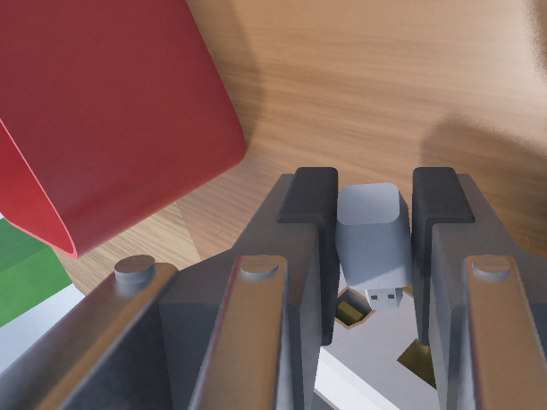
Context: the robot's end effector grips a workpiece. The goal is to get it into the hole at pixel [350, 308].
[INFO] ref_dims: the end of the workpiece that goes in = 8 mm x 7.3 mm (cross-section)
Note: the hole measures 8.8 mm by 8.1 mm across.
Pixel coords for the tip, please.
(384, 294)

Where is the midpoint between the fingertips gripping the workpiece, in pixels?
(375, 223)

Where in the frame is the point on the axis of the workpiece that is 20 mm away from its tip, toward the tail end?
(375, 243)

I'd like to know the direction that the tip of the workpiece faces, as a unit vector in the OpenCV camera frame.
[0.10, 0.68, 0.73]

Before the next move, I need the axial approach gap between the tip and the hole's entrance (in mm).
11.1

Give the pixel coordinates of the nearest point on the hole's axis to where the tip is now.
(348, 277)

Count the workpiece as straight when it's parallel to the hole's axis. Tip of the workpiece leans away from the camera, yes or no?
Yes

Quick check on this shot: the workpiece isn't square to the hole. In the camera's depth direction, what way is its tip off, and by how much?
Away from the camera, 10°

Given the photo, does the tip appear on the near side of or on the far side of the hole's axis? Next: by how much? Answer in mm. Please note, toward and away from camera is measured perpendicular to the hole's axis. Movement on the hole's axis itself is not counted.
5.0 mm to the near side

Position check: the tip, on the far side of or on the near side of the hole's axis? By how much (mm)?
5.0 mm to the near side

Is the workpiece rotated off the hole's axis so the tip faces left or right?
right

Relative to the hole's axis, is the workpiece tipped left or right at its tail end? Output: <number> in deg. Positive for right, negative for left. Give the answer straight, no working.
-6

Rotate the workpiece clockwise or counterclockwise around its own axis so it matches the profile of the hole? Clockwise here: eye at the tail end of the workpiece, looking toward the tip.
clockwise

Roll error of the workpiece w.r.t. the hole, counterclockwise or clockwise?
counterclockwise
